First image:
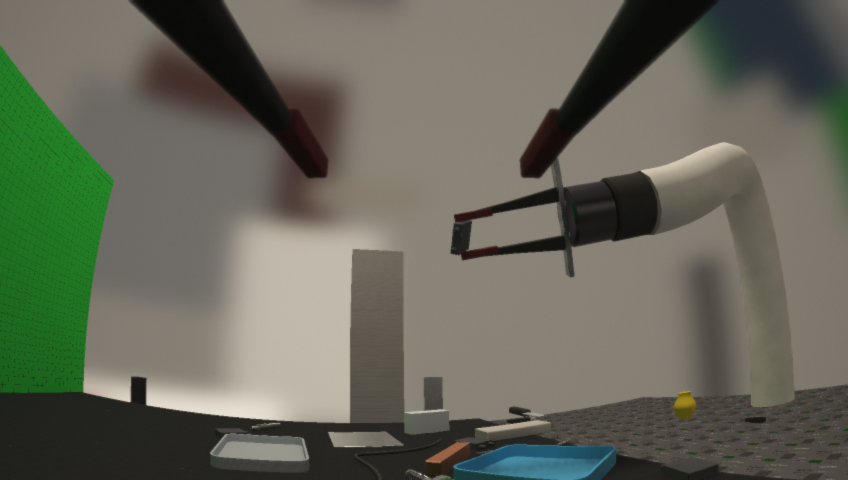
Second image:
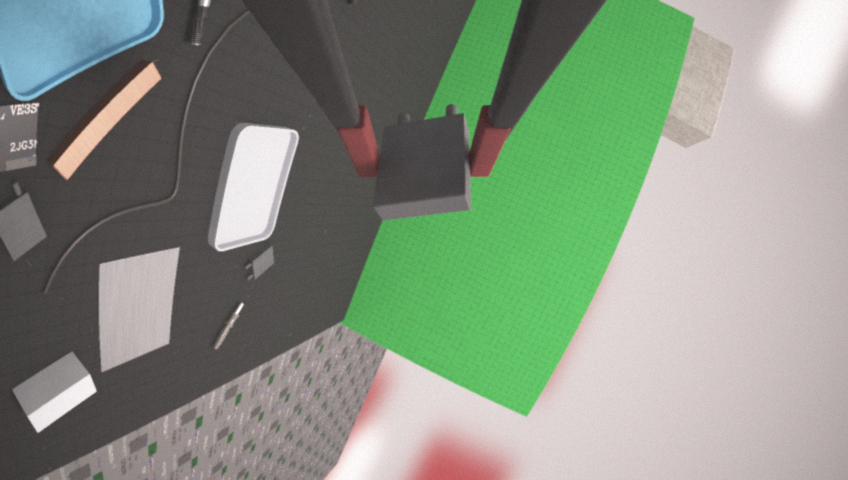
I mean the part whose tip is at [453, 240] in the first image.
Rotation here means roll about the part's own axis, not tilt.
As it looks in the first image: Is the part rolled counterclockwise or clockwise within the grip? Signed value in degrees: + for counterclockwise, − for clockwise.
-16
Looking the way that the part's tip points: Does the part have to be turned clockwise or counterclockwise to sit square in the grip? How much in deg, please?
clockwise, 16°
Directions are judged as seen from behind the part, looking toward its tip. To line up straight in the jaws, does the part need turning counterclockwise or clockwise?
clockwise
